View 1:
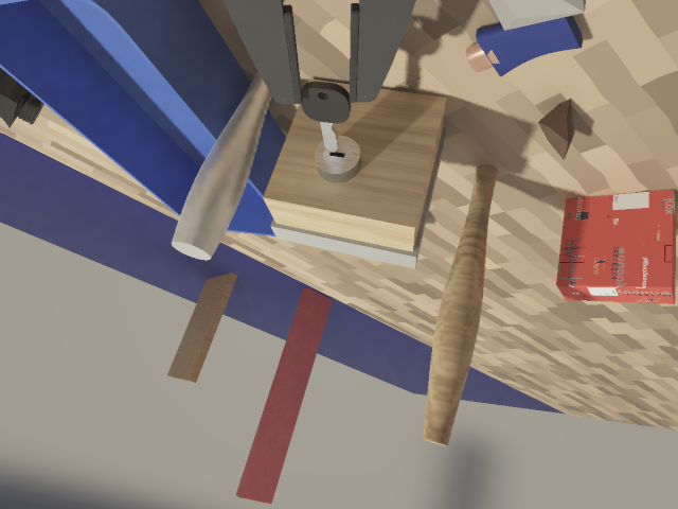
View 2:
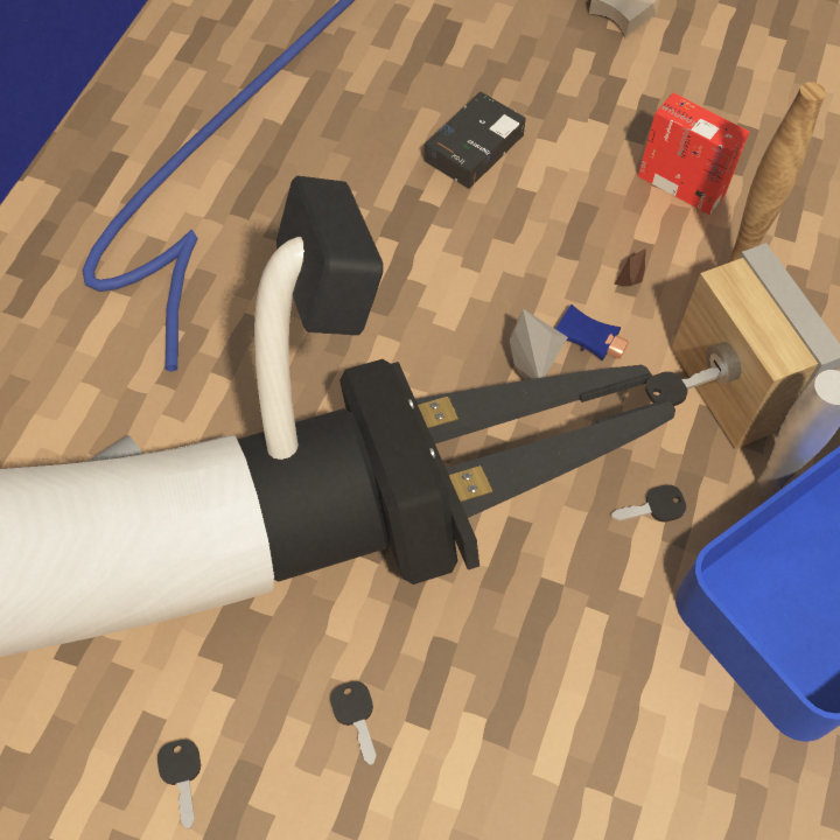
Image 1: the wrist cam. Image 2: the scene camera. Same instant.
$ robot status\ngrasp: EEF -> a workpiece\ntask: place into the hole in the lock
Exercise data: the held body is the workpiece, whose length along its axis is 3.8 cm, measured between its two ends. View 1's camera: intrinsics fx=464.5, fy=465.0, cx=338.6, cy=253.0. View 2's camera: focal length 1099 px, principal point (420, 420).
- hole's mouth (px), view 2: (717, 365)
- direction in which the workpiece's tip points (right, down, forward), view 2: [0.93, -0.33, 0.19]
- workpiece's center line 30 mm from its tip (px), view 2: (664, 390)
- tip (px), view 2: (718, 371)

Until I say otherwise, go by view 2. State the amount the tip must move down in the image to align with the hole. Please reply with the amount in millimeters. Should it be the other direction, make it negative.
-3
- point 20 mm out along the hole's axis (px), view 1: (331, 123)
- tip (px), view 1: (333, 150)
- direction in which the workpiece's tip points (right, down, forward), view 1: [0.09, 0.40, 0.91]
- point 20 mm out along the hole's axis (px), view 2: (682, 379)

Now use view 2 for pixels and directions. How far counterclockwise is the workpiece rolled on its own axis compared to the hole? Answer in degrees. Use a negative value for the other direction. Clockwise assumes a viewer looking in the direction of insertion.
4
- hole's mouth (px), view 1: (337, 154)
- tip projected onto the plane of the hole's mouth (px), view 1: (333, 150)
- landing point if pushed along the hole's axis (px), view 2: (718, 370)

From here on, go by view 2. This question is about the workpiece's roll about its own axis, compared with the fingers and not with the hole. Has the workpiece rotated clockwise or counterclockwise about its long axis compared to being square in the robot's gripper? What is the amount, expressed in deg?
clockwise, 13°
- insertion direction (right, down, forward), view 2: [0.92, -0.34, 0.20]
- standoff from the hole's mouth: 0 mm

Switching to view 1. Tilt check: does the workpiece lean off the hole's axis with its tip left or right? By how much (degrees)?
left, 1°

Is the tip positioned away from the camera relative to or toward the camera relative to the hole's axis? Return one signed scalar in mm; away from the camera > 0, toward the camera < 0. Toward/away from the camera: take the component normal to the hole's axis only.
2
